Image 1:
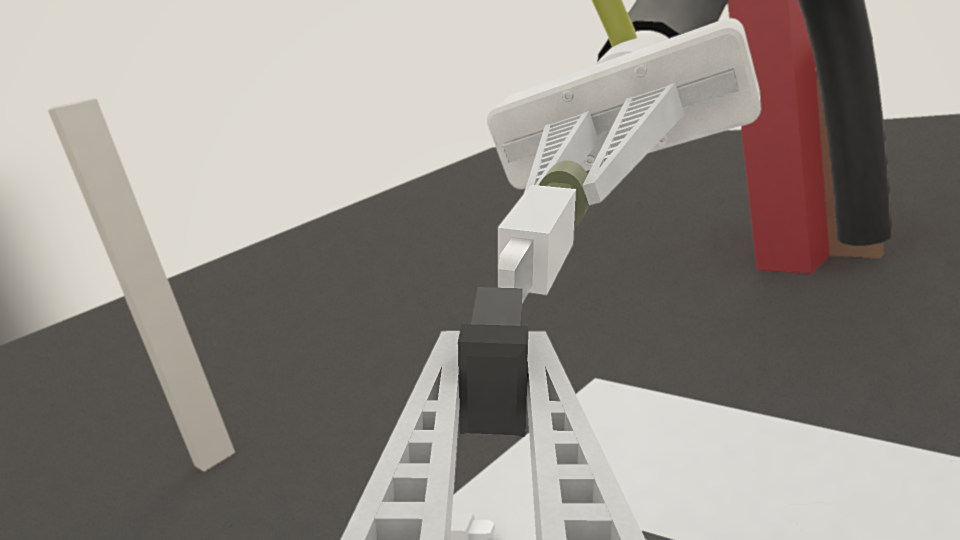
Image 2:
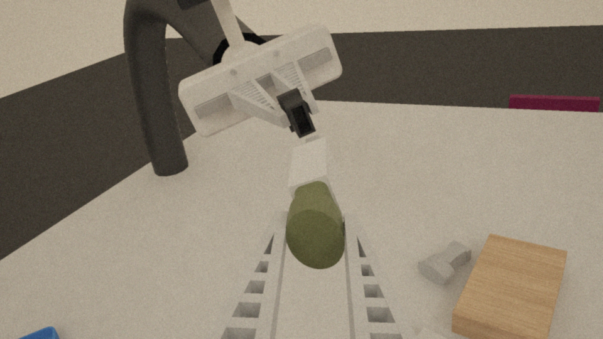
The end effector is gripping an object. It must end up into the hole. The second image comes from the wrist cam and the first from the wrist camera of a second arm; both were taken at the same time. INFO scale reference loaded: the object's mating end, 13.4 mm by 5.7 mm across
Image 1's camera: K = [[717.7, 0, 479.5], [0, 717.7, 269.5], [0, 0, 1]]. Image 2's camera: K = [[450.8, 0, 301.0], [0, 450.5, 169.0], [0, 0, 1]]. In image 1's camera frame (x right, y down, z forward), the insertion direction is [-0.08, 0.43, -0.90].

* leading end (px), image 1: (506, 287)
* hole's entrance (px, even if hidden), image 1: (499, 322)
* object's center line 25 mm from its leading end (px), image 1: (531, 247)
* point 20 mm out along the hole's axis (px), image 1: (504, 280)
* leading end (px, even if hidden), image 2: (317, 146)
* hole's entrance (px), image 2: (301, 120)
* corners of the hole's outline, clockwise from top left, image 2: (290, 109), (302, 104), (312, 130), (301, 135)
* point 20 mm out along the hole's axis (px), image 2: (310, 131)
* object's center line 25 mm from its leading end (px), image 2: (317, 171)
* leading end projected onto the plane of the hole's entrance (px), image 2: (305, 130)
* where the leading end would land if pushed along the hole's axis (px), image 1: (500, 345)

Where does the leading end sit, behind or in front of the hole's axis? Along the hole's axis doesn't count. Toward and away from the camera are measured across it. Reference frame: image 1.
behind

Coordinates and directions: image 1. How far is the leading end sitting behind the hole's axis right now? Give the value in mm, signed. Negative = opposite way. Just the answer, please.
6

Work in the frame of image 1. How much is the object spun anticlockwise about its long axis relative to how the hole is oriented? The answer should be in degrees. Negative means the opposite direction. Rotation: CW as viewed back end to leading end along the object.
0

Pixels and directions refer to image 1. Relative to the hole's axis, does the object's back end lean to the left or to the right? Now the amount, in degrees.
14 degrees right

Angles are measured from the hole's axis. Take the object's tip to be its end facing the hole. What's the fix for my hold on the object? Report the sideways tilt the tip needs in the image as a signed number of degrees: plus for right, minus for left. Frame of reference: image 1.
14°

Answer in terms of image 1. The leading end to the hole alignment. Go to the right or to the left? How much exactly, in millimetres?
1 mm left

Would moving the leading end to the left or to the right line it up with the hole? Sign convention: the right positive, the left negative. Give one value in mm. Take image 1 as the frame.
-1

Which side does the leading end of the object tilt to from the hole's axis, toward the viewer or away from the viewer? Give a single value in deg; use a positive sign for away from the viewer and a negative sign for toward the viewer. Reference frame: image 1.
2

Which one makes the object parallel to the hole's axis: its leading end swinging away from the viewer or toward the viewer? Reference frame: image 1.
toward

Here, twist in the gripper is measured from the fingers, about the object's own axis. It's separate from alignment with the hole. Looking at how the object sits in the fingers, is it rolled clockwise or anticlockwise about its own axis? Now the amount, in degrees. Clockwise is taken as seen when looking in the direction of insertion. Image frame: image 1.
22 degrees anticlockwise

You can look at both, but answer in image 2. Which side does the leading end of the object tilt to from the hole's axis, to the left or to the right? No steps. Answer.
right
